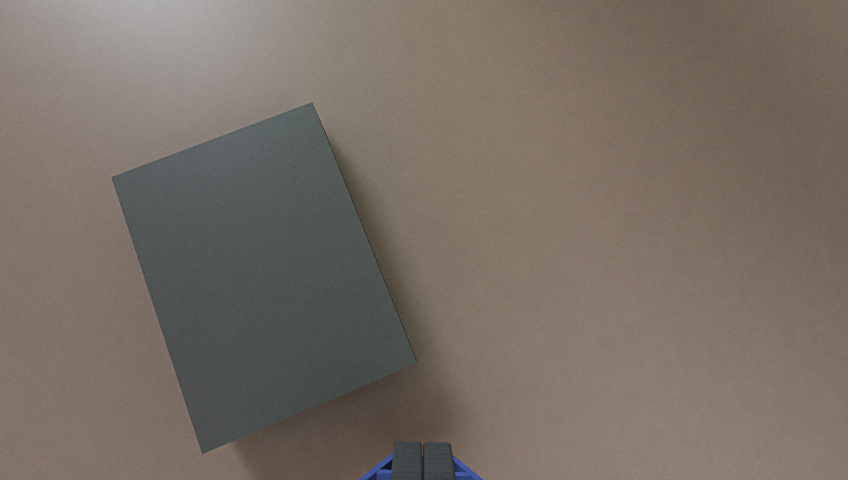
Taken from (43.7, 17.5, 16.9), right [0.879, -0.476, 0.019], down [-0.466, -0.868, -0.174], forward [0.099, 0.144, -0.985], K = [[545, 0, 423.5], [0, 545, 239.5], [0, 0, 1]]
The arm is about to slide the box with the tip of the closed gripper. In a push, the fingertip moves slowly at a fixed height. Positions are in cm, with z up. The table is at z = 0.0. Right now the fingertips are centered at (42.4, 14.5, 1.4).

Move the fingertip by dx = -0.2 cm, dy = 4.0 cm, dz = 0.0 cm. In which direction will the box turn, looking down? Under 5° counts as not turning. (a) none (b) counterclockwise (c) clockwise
b
